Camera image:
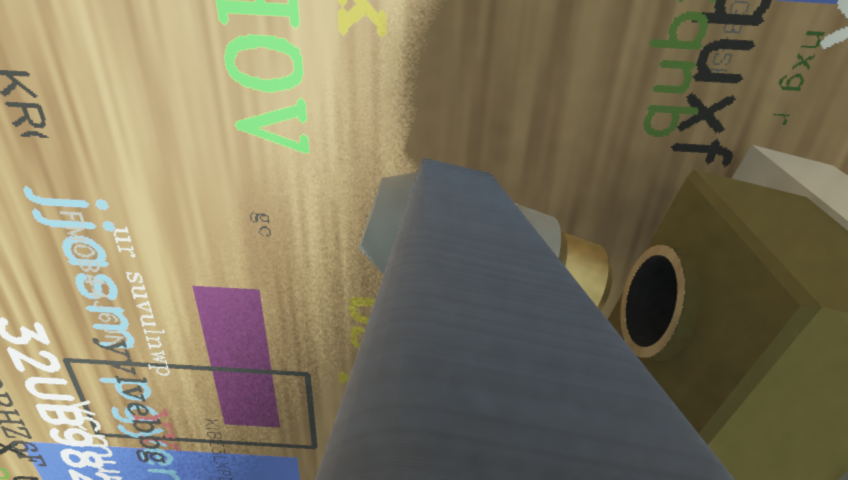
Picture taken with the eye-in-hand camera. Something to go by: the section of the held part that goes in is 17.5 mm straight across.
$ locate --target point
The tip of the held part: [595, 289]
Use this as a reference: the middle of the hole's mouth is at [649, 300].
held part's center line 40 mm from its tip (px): [411, 226]
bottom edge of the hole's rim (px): [639, 346]
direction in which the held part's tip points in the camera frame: [0.94, 0.31, 0.15]
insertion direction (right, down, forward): [0.97, 0.21, 0.10]
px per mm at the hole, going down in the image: 5.1
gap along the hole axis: 8.6 mm
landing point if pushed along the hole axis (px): [634, 297]

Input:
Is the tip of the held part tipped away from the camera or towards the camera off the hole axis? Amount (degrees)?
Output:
away, 3°

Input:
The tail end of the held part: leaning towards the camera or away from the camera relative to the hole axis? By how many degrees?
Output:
towards, 3°

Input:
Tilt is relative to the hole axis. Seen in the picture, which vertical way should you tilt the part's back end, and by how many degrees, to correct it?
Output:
Down, 6°

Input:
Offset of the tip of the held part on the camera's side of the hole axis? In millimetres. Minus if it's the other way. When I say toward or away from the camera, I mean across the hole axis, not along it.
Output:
-6.0

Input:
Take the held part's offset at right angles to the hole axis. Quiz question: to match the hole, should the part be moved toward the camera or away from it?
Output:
Toward it
